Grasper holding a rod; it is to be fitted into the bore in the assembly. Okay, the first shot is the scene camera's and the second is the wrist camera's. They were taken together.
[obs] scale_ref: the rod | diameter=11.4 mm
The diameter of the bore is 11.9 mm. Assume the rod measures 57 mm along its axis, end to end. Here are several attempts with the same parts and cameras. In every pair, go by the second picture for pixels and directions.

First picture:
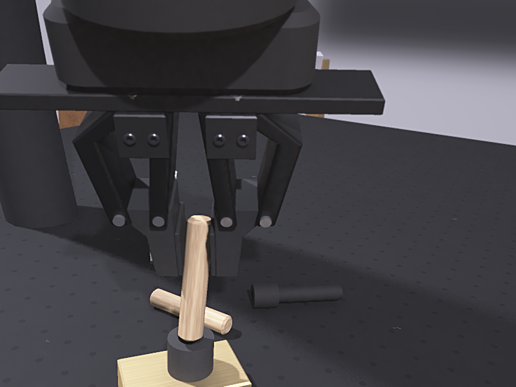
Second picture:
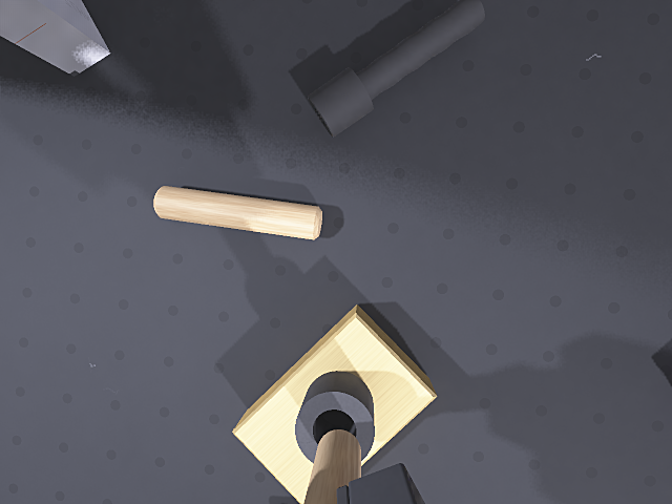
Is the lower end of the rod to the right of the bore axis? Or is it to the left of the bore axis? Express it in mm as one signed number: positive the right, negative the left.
+2

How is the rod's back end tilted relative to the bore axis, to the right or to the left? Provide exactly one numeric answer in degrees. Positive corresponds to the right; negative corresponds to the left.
+0.1

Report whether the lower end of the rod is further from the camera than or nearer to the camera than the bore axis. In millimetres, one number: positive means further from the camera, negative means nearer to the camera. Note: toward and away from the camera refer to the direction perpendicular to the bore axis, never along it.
+3

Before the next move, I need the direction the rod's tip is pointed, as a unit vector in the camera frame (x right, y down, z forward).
[0.06, 0.07, 1.00]

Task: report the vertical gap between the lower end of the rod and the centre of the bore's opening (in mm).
3 mm

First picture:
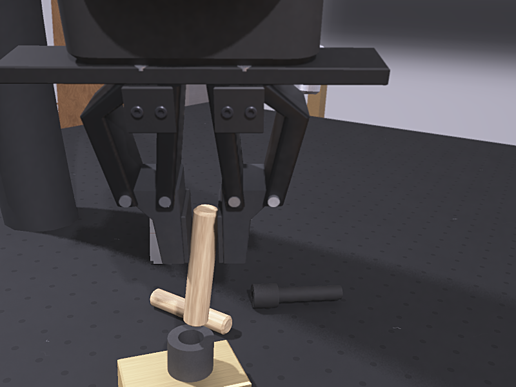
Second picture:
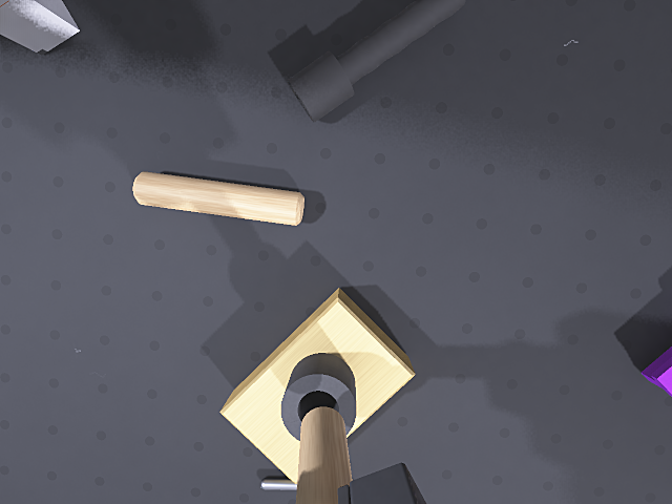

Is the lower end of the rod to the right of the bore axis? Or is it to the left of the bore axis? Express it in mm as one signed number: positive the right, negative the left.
+2

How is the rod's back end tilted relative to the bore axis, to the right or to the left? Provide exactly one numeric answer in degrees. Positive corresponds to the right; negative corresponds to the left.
+4.7

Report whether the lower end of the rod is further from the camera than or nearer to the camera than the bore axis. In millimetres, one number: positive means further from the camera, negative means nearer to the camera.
-1

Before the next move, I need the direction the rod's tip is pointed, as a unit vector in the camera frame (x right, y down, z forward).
[-0.05, -0.11, 0.99]

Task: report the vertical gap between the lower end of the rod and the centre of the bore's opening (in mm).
9 mm
